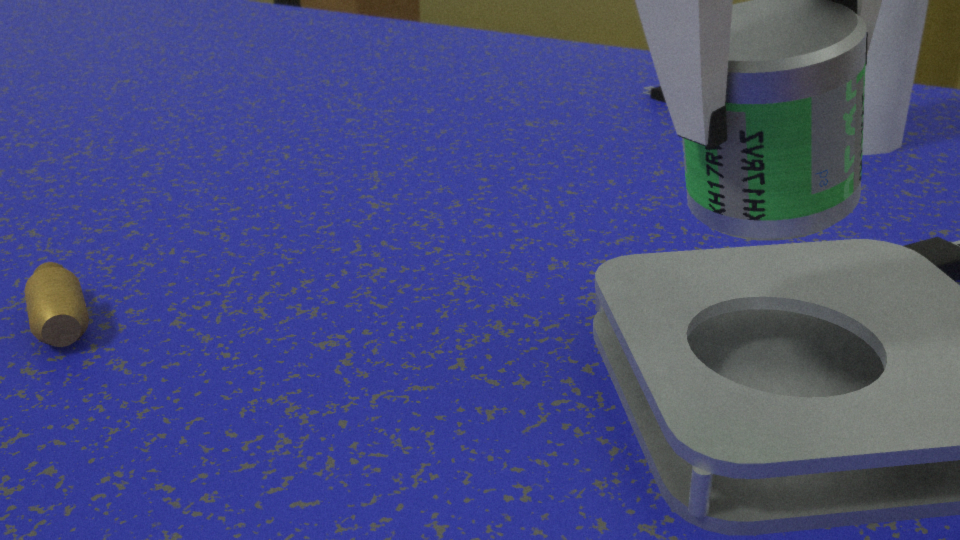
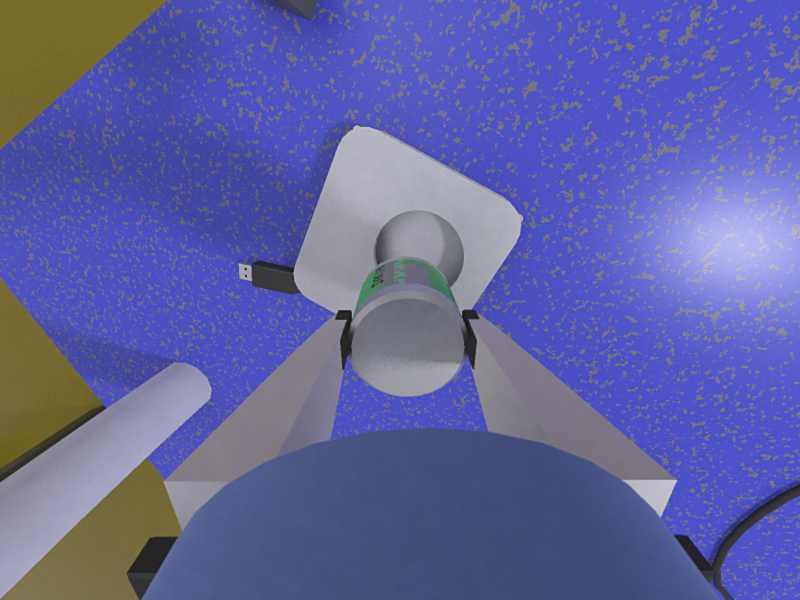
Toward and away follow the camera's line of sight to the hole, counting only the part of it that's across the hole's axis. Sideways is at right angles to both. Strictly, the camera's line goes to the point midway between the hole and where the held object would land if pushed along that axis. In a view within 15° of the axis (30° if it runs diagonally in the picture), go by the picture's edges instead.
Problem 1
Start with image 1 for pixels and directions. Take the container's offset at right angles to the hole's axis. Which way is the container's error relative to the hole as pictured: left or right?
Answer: Left

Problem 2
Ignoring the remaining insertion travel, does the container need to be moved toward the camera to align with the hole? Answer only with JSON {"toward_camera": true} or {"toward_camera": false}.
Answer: {"toward_camera": true}

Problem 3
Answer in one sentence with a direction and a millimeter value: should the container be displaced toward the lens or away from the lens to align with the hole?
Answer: It should be displaced 6 mm toward the lens.

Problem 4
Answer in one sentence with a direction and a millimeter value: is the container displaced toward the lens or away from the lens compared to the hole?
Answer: It is displaced 6 mm away from the lens.

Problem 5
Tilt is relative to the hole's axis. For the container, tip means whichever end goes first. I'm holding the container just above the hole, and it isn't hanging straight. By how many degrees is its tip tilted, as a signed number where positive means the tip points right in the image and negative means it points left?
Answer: 7°

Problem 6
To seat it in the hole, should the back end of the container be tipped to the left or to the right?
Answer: right

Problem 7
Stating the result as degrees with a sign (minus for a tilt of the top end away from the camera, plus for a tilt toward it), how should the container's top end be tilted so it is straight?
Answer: -9°

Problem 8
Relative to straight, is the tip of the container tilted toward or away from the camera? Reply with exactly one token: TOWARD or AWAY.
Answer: AWAY
